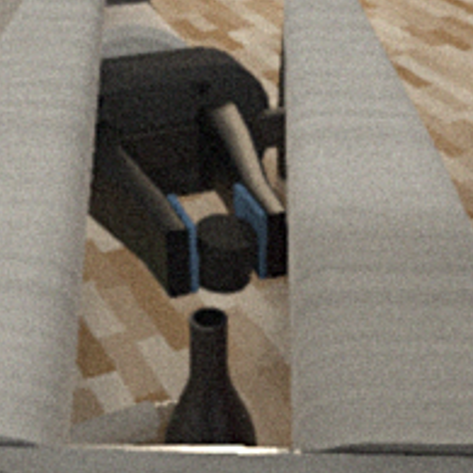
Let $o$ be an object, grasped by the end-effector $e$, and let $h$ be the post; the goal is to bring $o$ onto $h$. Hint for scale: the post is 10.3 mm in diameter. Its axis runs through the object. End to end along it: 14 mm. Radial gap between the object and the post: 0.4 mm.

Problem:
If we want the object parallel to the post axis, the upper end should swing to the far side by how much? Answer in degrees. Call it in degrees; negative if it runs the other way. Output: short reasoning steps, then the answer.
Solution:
If it were straight, the object would be seen about 57° from end-on
It's seen about 54° from end-on
Its upper end leans 57 - 54 = 3° to the near side, so its lower end points to the far side
Final answer: 3

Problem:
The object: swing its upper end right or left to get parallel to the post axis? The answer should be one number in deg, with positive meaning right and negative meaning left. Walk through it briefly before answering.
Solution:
Lower end at [219, 275]
10 mm back along its center line: [224, 243]
If it were straight, that would be at [219, 242]
The difference has a component of 5.3 px right
At about 3.92 px/mm, that's 5.3 / 3.92 = 1.4 mm
Its upper end leans asin(1.4 / 10) = 8° that way, so its lower end points left
Final answer: -8

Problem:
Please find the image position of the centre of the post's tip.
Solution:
[208, 317]

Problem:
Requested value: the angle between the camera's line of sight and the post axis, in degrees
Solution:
54 degrees

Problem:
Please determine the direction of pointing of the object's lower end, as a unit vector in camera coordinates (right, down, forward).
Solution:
[-0.13, 0.88, 0.46]

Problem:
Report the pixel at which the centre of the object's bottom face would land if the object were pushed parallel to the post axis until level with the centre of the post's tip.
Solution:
[220, 310]
